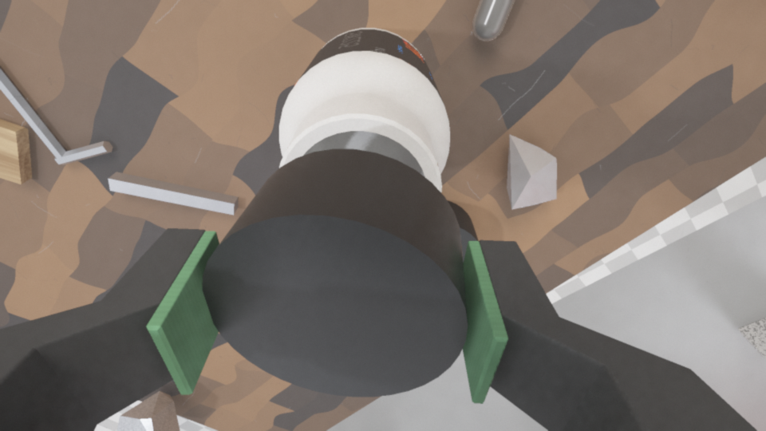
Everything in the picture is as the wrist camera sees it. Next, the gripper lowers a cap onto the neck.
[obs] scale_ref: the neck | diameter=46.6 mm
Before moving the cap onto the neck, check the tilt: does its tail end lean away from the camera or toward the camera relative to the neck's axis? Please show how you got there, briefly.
Leading end at [354, 244]
20 mm back along its center line: [337, 305]
If it were straight, that would be at [348, 304]
The difference has a component of 2.1 px away from the camera
At about 3.36 px/mm, that's 2.1 / 3.36 = 0.6 mm
Its tail end leans asin(0.6 / 20) = 2° that way, so its leading end points toward the camera
Answer: away
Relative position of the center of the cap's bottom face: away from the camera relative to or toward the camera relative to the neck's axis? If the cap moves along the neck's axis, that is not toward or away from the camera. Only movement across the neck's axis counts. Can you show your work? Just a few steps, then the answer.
Leading end at [354, 244], neck at [359, 195]
Gap along the axis ≈ 17.8 mm
Pushed straight on, it lands at [358, 205]
Its miss has a component of 10.6 px away from the camera
Scale that way ≈ 2.97 px/mm
Offset = 10.6 / 2.97 = 3.6 mm
Answer: away
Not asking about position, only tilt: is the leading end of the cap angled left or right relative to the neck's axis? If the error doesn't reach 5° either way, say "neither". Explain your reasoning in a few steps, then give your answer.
Leading end at [354, 244]
20 mm back along its center line: [337, 305]
If it were straight, that would be at [348, 304]
The difference has a component of 11.1 px left
At about 4.86 px/mm, that's 11.1 / 4.86 = 2.3 mm
Its tail end leans asin(2.3 / 20) = 7° that way, so its leading end points right
Answer: right
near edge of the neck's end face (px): [367, 119]
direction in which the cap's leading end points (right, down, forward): [0.12, -0.57, 0.81]
